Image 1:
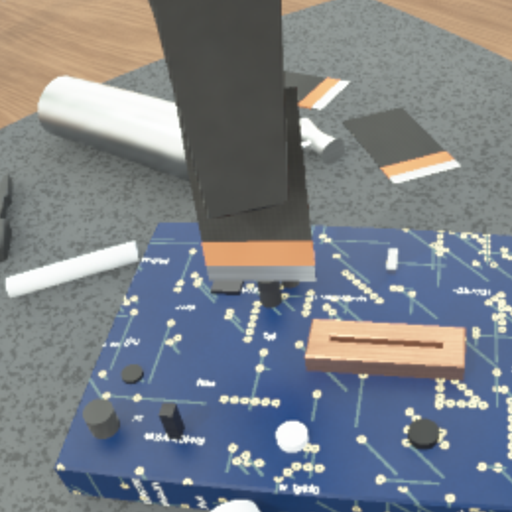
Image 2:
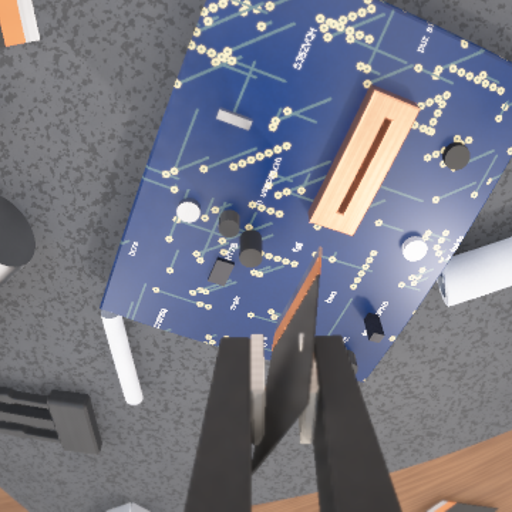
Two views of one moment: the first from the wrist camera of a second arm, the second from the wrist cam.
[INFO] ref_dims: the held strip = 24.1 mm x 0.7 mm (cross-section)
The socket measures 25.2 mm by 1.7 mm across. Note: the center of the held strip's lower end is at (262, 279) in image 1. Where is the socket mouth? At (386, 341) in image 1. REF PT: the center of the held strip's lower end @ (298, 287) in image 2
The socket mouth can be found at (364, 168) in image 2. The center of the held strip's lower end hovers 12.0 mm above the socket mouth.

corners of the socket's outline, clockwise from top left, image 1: (330, 334), (443, 341), (443, 347), (329, 340)
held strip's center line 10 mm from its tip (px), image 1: (256, 241)
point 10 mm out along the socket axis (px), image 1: (386, 309)
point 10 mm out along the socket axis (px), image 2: (373, 189)
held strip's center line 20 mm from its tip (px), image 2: (290, 347)
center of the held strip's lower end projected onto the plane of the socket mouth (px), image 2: (294, 256)
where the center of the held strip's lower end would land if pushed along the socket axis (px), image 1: (268, 317)
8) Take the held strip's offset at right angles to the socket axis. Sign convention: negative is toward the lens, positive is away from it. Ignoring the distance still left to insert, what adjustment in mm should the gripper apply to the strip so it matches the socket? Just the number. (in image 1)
-11
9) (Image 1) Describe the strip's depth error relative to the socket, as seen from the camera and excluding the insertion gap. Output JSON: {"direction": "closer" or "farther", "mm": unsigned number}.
{"direction": "farther", "mm": 11}
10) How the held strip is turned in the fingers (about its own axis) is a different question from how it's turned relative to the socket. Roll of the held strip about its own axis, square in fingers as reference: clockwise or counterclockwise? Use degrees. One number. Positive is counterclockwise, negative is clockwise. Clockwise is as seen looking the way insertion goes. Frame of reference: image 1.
-22
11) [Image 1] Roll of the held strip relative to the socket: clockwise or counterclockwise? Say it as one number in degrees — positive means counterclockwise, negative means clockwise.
1
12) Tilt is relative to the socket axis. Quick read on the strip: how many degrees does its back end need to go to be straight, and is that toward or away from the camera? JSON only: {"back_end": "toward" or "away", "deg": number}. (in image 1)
{"back_end": "toward", "deg": 9}
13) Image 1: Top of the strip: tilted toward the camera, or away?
Away
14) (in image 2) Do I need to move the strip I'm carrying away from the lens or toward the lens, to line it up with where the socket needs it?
I need to move it toward the lens.
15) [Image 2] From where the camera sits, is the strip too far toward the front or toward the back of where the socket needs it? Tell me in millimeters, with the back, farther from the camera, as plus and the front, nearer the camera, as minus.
+19 mm
